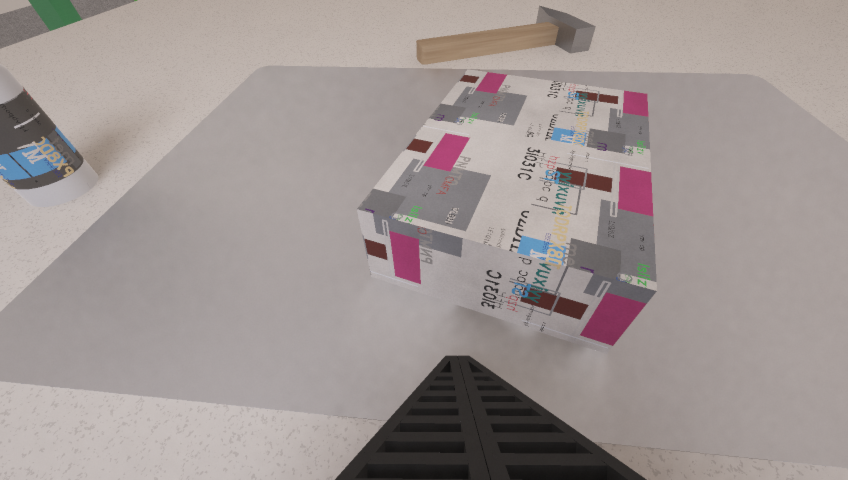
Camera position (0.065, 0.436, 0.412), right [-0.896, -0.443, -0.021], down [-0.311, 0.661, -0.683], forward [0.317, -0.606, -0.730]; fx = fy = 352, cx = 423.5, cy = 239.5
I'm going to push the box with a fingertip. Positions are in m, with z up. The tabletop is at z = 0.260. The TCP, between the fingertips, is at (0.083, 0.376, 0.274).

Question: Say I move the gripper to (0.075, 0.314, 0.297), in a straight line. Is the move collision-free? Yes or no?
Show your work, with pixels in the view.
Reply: Path of the gripper's tip: (457, 360) to (528, 227)
Height above the table: 0.014 m to 0.037 m
After 0.034 m, a finger hits the box at (507, 284).
Answer: No

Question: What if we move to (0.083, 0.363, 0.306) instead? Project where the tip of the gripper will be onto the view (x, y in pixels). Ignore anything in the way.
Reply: (475, 291)

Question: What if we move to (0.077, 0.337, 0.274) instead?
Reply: (502, 293)

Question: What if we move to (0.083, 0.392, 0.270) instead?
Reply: (441, 399)
